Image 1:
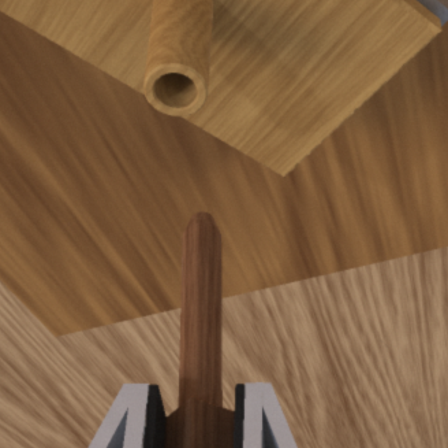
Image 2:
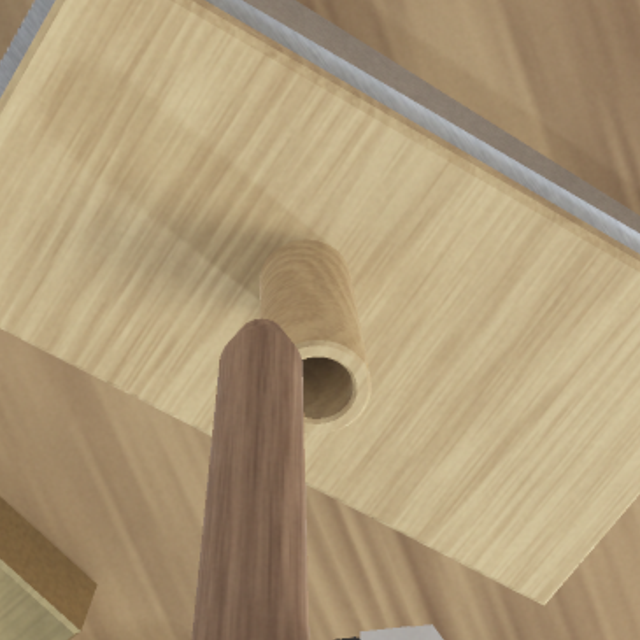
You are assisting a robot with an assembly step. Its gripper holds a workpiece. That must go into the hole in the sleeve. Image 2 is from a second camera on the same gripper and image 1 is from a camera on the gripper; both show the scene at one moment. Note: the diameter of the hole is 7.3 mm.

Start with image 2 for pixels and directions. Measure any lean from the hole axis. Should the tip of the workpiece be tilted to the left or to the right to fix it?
The tip should be tilted to the left.

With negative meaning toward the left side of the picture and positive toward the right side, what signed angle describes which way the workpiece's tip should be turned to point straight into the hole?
-2°

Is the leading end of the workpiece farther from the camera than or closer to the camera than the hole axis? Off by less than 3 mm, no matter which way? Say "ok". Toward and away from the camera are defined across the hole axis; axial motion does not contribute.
Closer

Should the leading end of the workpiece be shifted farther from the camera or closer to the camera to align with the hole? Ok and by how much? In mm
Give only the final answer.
14.9 mm farther

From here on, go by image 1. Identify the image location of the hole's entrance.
(175, 92)

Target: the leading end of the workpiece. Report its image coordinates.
(202, 219)

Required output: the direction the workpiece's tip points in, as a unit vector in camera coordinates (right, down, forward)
[-0.03, -0.86, 0.50]

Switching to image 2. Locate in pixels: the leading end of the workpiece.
(261, 339)

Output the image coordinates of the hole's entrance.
(317, 390)

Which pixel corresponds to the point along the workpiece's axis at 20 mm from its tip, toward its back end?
(256, 492)

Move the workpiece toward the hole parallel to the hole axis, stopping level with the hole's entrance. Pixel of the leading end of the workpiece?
(259, 260)

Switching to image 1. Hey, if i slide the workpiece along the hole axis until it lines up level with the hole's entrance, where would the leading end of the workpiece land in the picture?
(205, 159)
